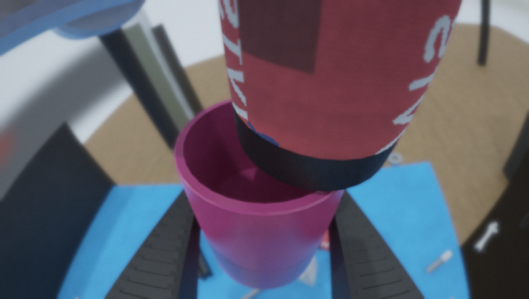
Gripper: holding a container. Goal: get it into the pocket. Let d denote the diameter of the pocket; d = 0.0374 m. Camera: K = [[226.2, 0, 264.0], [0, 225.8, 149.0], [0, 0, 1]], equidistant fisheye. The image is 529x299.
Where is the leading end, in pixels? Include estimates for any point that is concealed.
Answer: [314, 126]
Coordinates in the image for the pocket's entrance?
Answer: [264, 135]
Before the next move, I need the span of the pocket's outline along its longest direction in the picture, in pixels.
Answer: 162 px
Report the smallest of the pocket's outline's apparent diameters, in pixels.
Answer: 106 px
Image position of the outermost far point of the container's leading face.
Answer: [313, 86]
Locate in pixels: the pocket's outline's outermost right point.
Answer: [345, 142]
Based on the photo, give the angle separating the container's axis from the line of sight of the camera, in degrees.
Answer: 45.1 degrees
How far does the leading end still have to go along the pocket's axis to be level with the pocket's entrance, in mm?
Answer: 3.0 mm
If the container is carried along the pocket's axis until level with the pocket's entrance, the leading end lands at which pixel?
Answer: [313, 137]
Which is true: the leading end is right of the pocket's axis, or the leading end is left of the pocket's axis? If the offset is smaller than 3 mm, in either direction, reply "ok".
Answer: right
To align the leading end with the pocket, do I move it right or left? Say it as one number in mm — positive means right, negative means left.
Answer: -11.1
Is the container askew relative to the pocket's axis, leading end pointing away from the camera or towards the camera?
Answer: away
